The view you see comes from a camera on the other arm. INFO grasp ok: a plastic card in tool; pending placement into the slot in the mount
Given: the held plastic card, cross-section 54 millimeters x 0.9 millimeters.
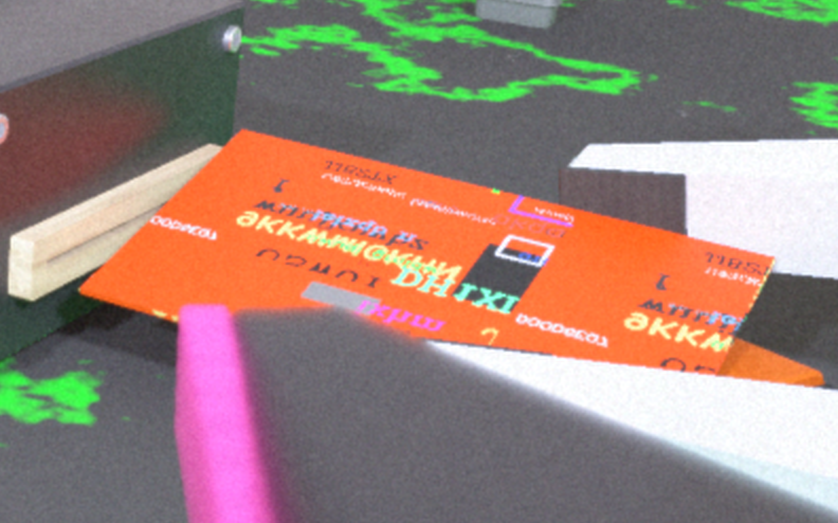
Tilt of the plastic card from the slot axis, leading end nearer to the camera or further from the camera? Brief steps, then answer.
If it were straight, the plastic card would be seen about 64° from end-on
It's seen about 66° from end-on
Its rear end leans 66 - 64 = 2° further from the camera, so its leading end points nearer to the camera
=> Nearer

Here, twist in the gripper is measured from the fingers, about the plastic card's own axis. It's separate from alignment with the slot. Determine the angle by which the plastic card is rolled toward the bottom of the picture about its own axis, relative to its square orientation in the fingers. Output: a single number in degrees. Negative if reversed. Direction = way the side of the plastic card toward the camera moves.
+2

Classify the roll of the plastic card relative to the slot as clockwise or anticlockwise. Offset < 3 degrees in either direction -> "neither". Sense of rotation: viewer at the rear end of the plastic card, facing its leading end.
Anticlockwise

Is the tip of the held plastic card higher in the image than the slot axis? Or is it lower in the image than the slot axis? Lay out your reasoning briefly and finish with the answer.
Leading end at (165, 206), slot at (138, 219)
Gap along the axis ≈ 3.5 mm
Pushed straight in, it lands at (146, 201)
Its miss has a component of 19.0 px toward the top of the picture
Scale that way ≈ 6.34 px/mm
Offset = 19.0 / 6.34 = 3.0 mm
=> Higher

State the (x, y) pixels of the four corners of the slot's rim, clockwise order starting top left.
(50, 259), (215, 176), (215, 184), (49, 267)

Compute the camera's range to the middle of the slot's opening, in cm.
29.2 cm

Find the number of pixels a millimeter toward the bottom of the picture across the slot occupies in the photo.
6.3

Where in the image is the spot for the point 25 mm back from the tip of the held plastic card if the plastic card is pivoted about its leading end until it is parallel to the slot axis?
(309, 241)

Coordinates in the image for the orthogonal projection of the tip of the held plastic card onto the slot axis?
(157, 223)
